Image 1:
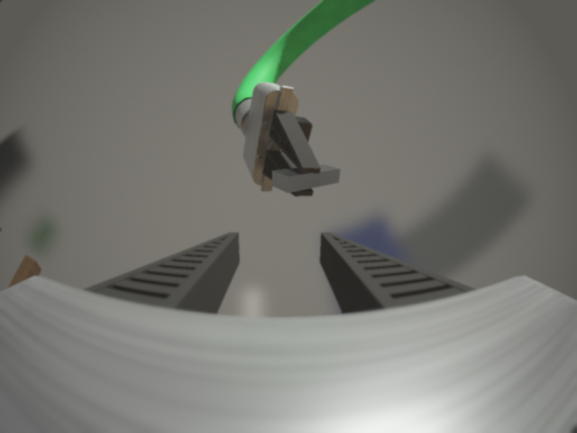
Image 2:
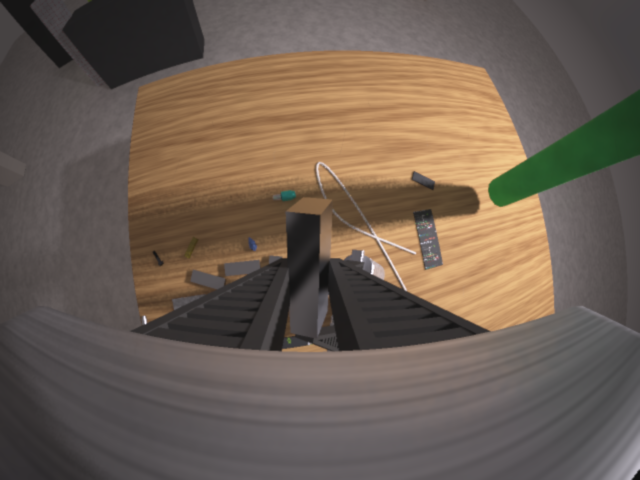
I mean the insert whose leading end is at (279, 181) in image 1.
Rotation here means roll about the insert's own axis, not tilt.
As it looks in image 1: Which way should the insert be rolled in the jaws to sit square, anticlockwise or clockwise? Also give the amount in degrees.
16° clockwise

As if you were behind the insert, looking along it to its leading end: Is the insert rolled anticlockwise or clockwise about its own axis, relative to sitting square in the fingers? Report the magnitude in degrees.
16° clockwise

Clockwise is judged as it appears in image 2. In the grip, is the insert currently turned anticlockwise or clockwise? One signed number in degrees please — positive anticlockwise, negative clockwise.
-16
